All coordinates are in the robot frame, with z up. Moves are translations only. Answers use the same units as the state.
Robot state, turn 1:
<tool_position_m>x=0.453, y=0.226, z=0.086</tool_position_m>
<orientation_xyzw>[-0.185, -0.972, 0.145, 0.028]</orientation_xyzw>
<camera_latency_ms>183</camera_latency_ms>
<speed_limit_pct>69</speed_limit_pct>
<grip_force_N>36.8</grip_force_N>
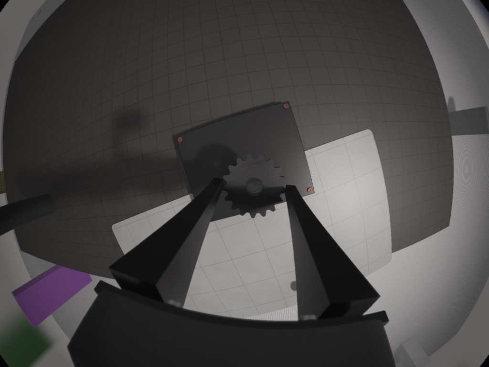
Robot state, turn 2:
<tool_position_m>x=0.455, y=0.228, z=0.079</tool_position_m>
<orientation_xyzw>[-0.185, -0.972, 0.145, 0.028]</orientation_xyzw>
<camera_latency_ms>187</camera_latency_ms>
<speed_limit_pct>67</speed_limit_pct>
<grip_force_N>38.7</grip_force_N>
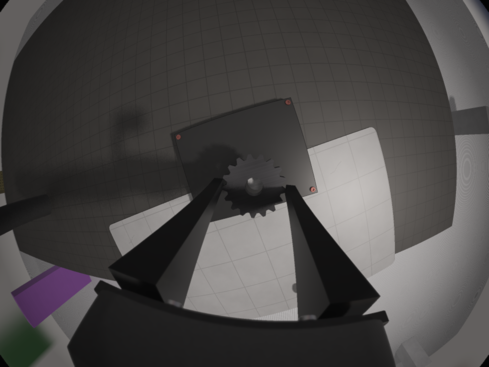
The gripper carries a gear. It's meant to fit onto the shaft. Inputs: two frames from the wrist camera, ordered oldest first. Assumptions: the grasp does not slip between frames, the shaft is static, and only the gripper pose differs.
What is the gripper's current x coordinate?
0.455 m

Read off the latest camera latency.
187 ms
